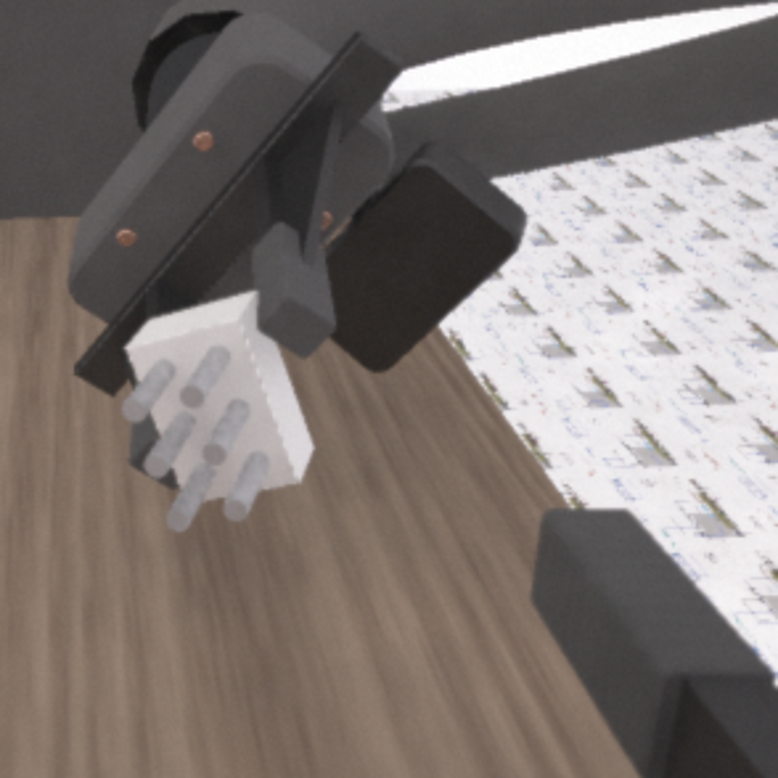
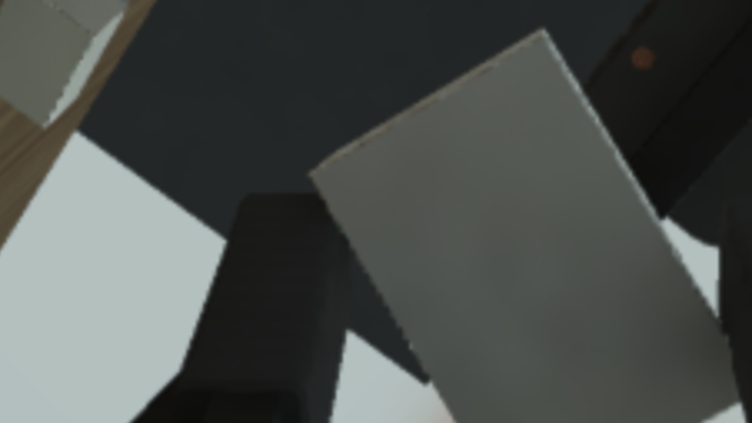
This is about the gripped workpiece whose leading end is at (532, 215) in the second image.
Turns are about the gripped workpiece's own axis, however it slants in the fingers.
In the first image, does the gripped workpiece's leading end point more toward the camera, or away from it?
Toward
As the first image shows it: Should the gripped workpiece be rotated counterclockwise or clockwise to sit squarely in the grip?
Counterclockwise
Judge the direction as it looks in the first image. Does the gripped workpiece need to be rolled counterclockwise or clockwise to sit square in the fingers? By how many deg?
Counterclockwise, 31°
